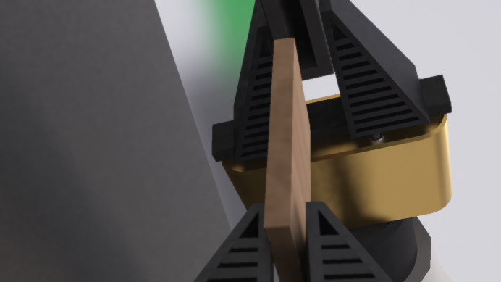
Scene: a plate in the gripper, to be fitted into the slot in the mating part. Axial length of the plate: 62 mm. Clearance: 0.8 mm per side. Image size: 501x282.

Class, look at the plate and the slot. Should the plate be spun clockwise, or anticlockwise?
anticlockwise
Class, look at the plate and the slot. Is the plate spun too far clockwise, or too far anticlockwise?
clockwise
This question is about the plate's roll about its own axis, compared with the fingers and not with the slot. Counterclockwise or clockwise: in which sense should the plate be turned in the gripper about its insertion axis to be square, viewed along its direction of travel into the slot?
Clockwise
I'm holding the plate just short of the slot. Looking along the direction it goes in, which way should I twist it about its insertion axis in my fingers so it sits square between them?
Clockwise
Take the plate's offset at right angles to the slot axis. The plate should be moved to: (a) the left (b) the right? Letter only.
b
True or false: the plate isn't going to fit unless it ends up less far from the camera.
True
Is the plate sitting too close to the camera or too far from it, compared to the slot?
Too far
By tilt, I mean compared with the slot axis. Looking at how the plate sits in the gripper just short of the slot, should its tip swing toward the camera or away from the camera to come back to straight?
Its tip should swing 2° away from the camera.
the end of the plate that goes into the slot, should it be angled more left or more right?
left
